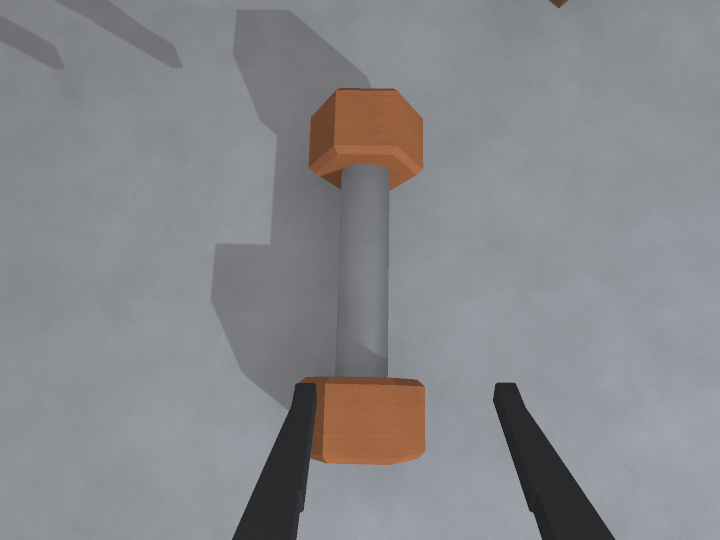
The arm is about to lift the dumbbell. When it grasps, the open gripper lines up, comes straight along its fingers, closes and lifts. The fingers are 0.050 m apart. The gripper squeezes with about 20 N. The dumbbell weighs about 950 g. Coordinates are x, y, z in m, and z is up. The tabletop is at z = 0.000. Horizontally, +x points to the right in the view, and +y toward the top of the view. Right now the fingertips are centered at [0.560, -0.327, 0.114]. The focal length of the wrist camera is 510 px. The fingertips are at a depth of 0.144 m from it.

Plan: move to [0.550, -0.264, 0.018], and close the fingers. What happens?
It's held firmly, and lifts cleanly.

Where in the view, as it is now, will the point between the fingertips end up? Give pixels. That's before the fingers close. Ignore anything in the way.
[368, 259]

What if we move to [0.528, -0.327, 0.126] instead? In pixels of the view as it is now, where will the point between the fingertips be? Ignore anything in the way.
[287, 392]

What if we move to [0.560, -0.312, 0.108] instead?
[402, 339]

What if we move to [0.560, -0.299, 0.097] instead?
[399, 301]
